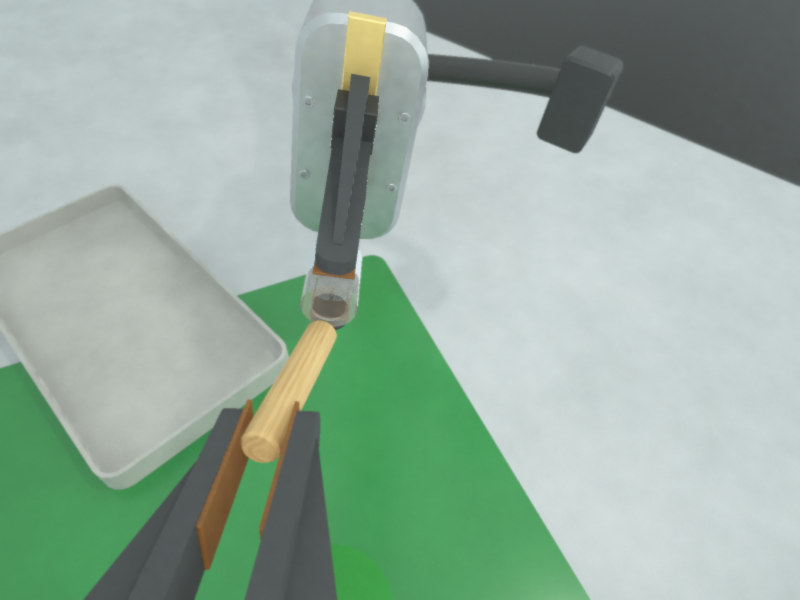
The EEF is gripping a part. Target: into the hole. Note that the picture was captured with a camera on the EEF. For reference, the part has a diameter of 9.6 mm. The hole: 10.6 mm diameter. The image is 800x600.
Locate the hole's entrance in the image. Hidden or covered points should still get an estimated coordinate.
[329, 307]
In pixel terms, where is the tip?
[322, 332]
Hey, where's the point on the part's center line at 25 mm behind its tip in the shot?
[296, 379]
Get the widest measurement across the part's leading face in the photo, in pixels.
26
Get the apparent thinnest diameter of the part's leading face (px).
21
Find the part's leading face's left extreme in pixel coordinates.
[309, 329]
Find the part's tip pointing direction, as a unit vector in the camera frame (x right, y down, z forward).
[0.14, -0.47, 0.87]
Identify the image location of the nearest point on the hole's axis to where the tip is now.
[328, 310]
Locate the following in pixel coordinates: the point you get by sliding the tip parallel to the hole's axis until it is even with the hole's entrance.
[322, 329]
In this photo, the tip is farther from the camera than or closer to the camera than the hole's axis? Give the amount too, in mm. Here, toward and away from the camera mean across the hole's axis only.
10.1 mm farther
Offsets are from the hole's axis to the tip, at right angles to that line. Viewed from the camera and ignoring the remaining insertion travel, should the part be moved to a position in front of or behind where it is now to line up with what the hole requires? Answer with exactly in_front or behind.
in_front
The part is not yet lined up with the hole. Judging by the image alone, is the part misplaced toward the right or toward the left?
Toward the left
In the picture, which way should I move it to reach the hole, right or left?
right
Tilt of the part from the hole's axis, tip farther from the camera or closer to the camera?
Farther
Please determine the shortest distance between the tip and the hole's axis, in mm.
10.1
